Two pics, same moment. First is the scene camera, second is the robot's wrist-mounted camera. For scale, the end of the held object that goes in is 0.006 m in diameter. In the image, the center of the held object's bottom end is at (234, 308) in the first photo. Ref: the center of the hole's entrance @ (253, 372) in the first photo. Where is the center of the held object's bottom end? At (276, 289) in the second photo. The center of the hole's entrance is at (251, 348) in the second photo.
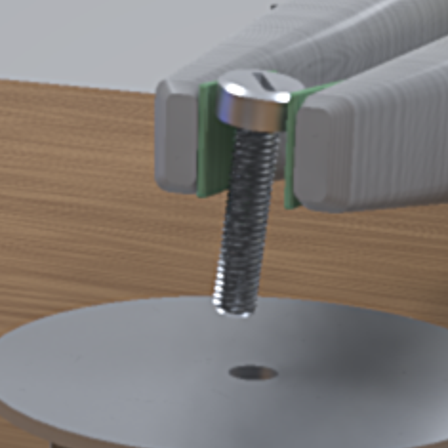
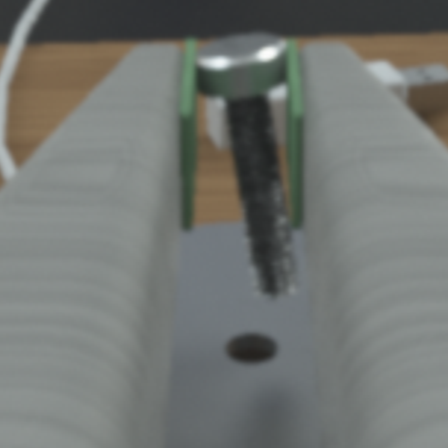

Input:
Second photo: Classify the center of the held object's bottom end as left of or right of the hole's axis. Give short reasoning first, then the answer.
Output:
Tip at (276, 289), hole at (251, 348)
Gap along the axis ≈ 8.6 mm
Pushed straight in, it lands at (276, 348)
Its miss has a component of 25.0 px right
Scale that way ≈ 7.91 px/mm
Offset = 25.0 / 7.91 = 3.2 mm
So: right

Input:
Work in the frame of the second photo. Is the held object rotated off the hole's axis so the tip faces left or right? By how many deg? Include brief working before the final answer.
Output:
Tip at (276, 289)
30 mm back along its center line: (239, 59)
If it were straight, that would be at (277, 65)
The difference has a component of 37.8 px left
At about 8.42 px/mm, that's 37.8 / 8.42 = 4.5 mm
Its rear end leans asin(4.5 / 30) = 9° that way, so its tip points right
So: right, 9 degrees

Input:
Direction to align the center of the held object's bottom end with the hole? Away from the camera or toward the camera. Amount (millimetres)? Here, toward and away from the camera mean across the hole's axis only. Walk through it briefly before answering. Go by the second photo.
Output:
The second photo: tip at (276, 289), hole at (251, 348)
The first photo: tip at (234, 308), hole at (253, 372)
Let g be the gap along the axis, d the offset away from the second photo's camera, and s the offset to the right in the second photo
s ≈ 3.2 mm
In the second photo it looks 7.2 mm out along the axis: 0.84 g + 0.55 d - 0.01 s = 7.2
In the first photo it looks 8.6 mm out along the axis: 0.95 g - 0.27 d + 0.13 s = 8.6
Solving: g = 8.6 mm, d = 0.0 mm
So: 0.0 mm

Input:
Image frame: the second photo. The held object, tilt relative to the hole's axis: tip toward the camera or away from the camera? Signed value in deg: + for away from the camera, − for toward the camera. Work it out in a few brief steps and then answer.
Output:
If it were straight, the held object would be seen about 59° from end-on
It's seen about 66° from end-on
Its rear end leans 66 - 59 = 7° away from the camera, so its tip points toward the camera
So: -7

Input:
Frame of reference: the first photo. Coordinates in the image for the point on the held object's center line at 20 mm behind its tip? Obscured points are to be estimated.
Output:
(252, 169)

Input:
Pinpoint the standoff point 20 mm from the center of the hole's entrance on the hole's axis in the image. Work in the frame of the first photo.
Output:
(258, 229)

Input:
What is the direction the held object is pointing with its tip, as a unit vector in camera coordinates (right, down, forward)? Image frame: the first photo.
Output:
[-0.14, 0.87, 0.48]

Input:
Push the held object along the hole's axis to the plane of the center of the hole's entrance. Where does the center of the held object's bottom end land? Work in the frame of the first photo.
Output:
(232, 369)
